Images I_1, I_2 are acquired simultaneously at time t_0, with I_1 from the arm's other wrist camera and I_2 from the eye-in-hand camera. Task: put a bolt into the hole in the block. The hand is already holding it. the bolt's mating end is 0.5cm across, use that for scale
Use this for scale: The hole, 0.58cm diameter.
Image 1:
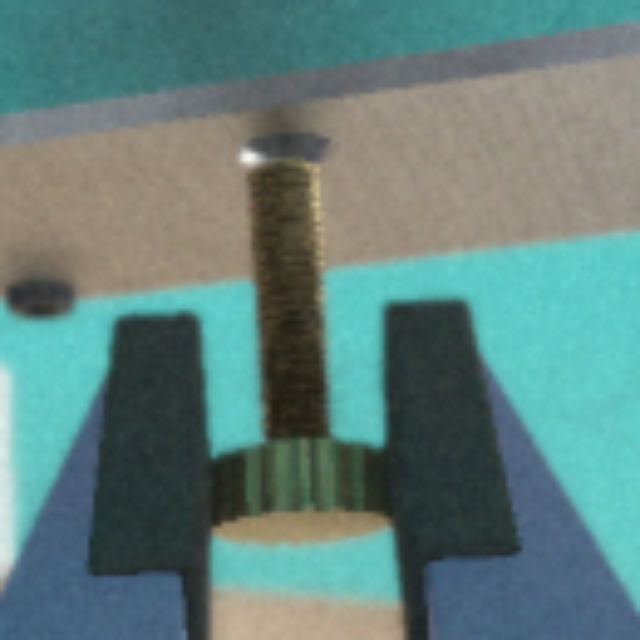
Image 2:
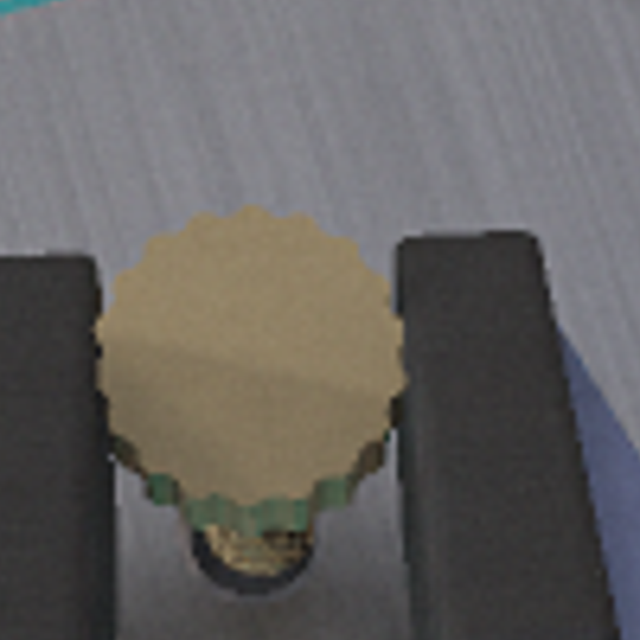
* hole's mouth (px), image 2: [252, 530]
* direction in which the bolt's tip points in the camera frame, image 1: [-0.05, -0.97, 0.25]
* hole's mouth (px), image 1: [287, 150]
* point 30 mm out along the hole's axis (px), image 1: [309, 590]
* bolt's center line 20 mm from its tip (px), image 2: [251, 389]
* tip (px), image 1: [282, 170]
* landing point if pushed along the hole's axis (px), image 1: [281, 150]
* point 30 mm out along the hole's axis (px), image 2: [240, 322]
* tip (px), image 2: [260, 522]
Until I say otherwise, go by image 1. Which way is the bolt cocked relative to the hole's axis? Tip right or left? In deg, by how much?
0 degrees
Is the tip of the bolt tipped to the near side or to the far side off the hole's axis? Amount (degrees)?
0 degrees
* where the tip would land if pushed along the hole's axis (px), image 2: [260, 530]
